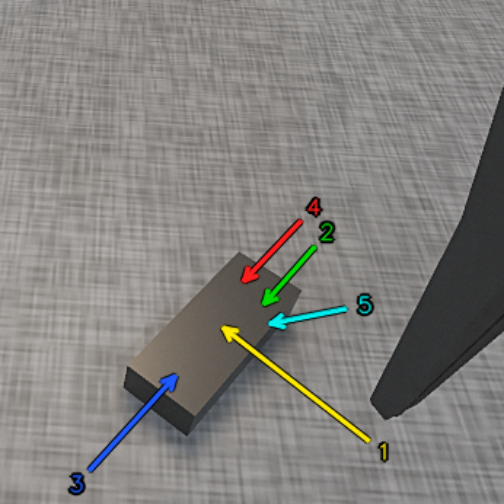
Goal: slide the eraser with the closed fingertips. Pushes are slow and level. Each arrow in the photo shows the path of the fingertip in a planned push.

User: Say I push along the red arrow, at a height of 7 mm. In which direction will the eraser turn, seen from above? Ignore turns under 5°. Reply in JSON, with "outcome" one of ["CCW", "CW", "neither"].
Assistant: {"outcome": "neither"}
